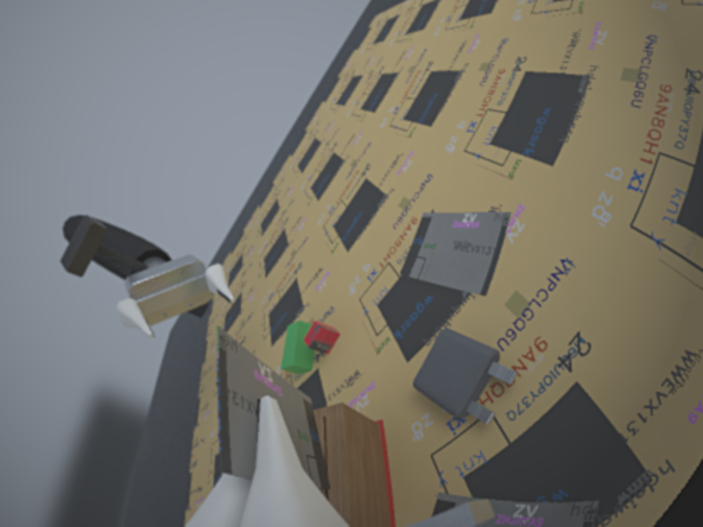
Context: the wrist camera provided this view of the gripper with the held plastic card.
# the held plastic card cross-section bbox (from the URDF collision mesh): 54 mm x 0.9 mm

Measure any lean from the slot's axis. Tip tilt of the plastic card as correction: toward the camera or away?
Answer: As correction, the tip should be tilted 9° toward the camera.
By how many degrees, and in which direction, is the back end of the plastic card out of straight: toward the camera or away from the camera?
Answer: 9°, toward the camera
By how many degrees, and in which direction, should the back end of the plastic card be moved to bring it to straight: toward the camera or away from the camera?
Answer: 9°, away from the camera
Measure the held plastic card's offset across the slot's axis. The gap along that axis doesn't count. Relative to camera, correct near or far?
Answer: Near
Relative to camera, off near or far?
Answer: Far
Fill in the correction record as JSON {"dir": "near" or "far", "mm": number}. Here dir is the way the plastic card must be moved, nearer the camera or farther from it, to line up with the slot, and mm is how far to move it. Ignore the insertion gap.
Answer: {"dir": "near", "mm": 6.1}
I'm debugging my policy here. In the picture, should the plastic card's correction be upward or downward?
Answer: Downward
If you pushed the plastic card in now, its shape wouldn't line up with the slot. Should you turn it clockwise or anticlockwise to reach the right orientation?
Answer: Turn it clockwise.
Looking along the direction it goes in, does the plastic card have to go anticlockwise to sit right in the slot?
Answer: No
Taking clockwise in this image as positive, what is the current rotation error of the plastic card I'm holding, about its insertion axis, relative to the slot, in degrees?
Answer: -8°
